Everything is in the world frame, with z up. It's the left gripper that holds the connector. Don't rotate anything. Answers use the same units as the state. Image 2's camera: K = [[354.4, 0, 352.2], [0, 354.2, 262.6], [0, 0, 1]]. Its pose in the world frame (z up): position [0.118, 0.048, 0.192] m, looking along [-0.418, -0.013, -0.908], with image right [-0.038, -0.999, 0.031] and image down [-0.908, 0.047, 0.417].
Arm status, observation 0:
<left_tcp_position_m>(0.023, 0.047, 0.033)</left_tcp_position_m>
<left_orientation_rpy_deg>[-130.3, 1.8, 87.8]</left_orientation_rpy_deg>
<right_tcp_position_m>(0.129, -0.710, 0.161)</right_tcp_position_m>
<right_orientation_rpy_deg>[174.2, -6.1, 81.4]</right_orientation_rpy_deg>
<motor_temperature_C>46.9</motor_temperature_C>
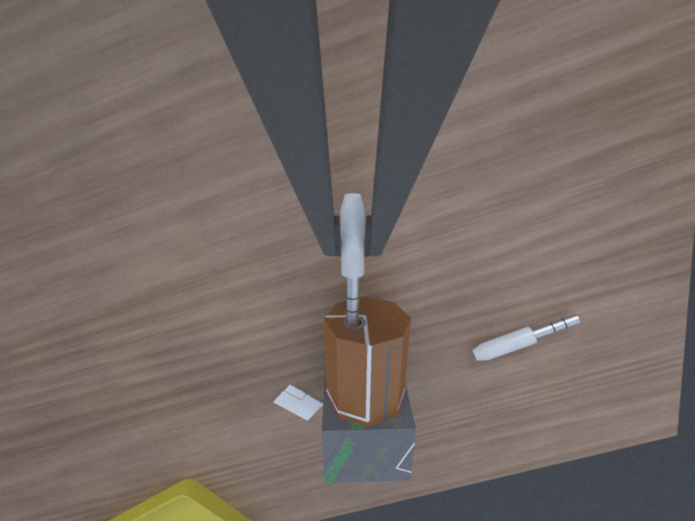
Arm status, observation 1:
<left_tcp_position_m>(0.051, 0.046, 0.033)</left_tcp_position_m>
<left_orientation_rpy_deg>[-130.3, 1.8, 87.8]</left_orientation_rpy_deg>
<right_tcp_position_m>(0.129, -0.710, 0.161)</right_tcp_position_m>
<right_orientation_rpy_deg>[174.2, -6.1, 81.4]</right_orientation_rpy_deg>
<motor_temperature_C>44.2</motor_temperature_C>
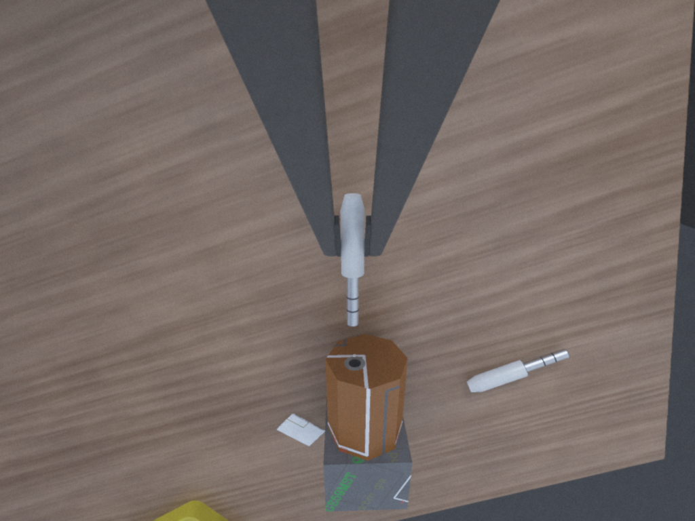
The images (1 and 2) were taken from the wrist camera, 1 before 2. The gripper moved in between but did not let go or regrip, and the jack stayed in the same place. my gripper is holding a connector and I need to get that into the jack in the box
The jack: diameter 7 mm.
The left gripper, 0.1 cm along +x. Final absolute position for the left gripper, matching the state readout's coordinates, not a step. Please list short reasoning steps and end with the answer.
Now at (0.051, 0.046, 0.033)
Move by (0.001, 0.000, 0.000)
x: 0.051 + 0.001 = 0.052
y: 0.046 + 0.000 = 0.046
z: 0.033 + 0.000 = 0.033
Answer: (0.052, 0.046, 0.033)

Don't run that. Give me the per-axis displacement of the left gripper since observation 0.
(0.028, -0.001, 0.000)
